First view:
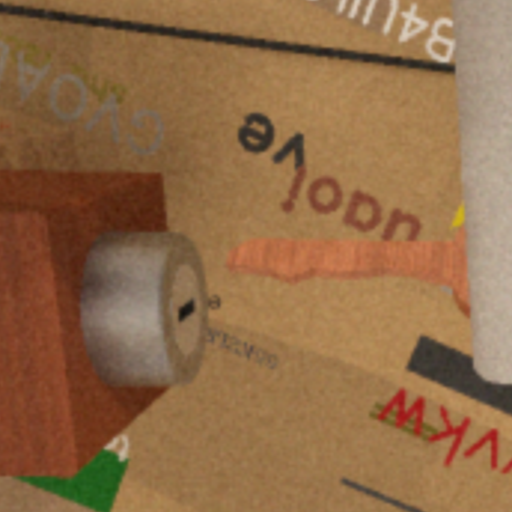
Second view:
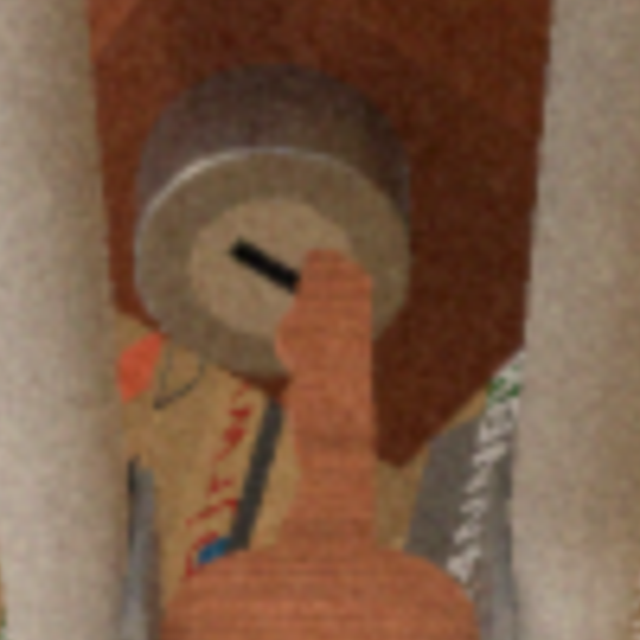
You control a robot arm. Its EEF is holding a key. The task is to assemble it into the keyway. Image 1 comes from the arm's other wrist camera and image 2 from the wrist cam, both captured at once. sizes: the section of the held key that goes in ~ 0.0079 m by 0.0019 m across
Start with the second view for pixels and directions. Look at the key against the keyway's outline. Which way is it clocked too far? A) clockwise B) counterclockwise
B
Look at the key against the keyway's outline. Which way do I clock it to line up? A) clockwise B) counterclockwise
A
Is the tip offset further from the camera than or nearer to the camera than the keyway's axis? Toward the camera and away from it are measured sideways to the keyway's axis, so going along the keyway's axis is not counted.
nearer
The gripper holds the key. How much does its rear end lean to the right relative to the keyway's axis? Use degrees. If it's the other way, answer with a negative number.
0
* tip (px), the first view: (229, 261)
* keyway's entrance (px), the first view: (186, 310)
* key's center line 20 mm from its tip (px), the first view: (362, 263)
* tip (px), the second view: (320, 260)
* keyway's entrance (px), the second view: (272, 269)
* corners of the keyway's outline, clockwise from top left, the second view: (240, 237), (319, 284), (304, 301), (225, 254)
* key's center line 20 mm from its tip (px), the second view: (320, 431)
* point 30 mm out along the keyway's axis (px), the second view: (268, 521)
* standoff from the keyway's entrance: 7.3 mm
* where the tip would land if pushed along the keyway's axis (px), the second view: (320, 202)
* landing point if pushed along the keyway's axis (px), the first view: (180, 260)
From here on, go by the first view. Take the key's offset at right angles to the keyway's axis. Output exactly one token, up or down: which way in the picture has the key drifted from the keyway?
up
